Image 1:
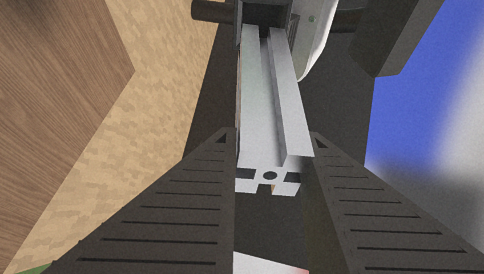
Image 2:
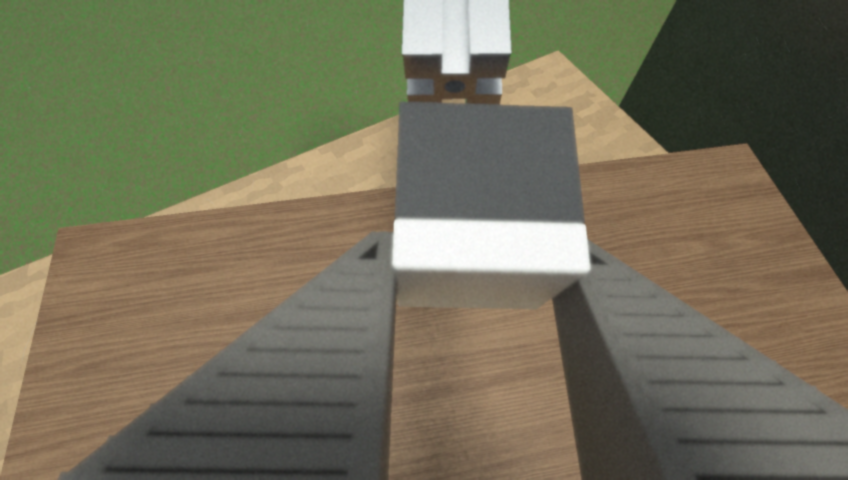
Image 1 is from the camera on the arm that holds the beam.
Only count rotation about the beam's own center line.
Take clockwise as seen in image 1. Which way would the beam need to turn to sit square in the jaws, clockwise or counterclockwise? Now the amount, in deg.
4° counterclockwise
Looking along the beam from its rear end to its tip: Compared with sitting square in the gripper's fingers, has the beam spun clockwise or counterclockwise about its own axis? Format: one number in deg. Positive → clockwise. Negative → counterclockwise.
+4
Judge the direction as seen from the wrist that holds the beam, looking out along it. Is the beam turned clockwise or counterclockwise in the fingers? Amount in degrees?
4° clockwise
